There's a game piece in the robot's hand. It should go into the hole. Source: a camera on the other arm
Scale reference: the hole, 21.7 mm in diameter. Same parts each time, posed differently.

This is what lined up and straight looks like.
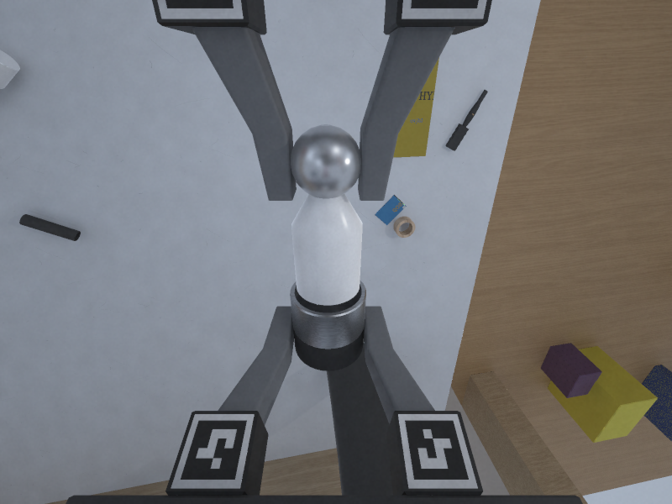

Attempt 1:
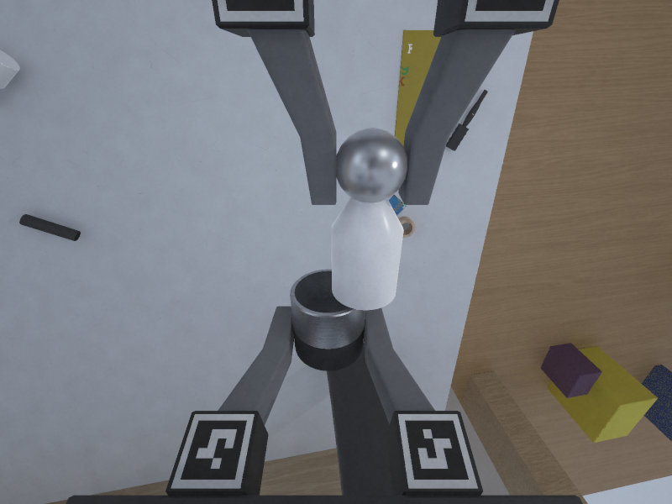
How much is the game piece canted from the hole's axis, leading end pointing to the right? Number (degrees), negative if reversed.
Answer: 0.0

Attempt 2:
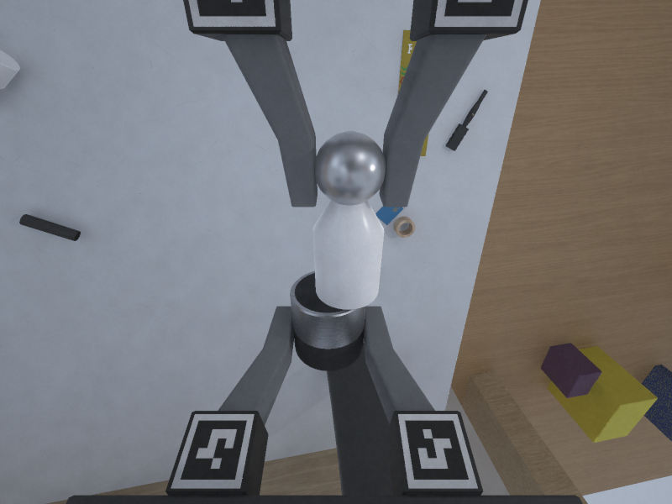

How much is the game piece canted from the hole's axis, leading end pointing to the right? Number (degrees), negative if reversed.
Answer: 0.0

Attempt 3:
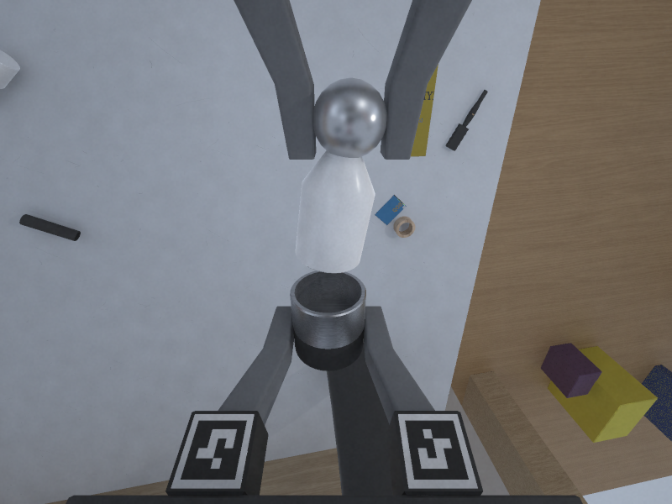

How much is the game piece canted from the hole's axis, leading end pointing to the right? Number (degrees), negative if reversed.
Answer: -8.6

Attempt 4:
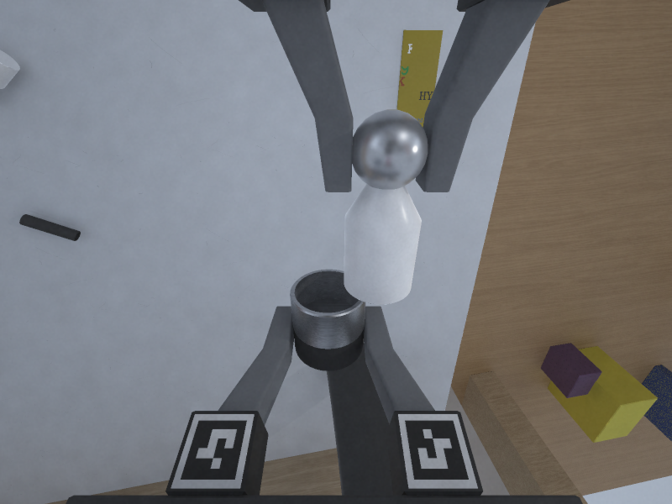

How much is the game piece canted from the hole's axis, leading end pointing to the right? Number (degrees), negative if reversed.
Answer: 0.0

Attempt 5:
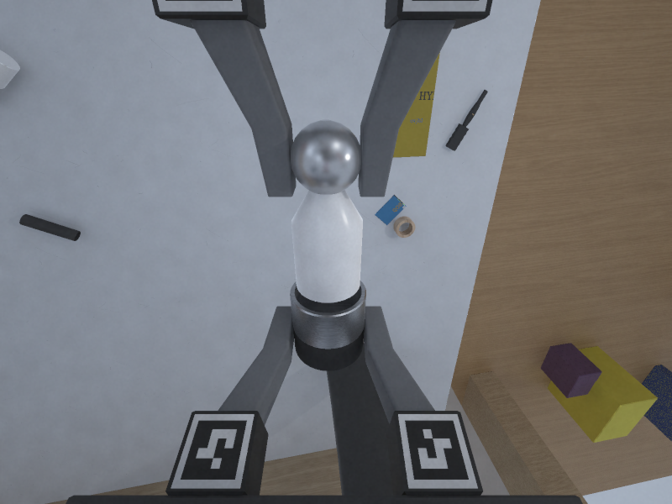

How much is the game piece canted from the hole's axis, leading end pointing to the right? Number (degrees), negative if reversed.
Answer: 0.0

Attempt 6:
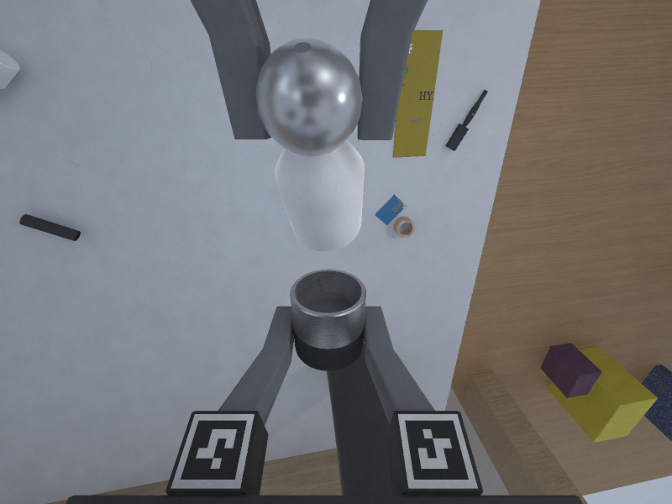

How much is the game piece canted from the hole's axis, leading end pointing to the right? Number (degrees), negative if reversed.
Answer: 3.6
